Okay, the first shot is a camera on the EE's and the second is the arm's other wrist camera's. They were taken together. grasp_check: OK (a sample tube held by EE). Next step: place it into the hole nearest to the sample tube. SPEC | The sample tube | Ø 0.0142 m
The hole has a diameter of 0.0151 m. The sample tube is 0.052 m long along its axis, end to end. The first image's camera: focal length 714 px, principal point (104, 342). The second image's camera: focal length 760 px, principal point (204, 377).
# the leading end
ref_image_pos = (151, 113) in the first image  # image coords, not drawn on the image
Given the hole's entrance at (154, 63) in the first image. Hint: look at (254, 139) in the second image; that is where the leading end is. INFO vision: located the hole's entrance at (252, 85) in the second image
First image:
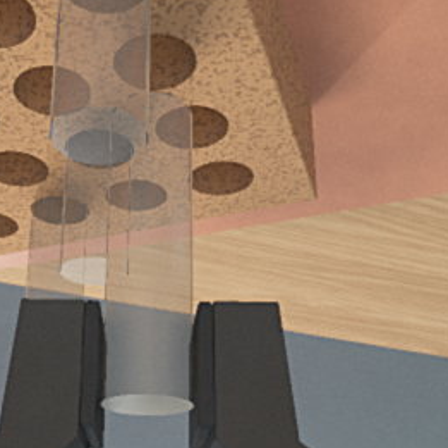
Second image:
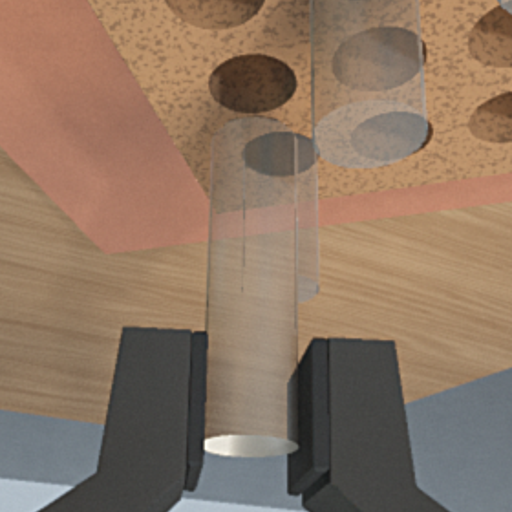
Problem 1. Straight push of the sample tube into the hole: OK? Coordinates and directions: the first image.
Yes. It's lined up and straight, so guide it straight in.
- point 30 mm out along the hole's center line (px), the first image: (152, 212)
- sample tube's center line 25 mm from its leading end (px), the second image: (252, 276)
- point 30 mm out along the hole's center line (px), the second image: (250, 243)
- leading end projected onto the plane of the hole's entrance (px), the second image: (255, 85)
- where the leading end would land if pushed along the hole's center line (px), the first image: (152, 63)
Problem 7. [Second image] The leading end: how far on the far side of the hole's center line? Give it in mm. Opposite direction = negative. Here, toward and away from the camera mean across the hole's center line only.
+0.1
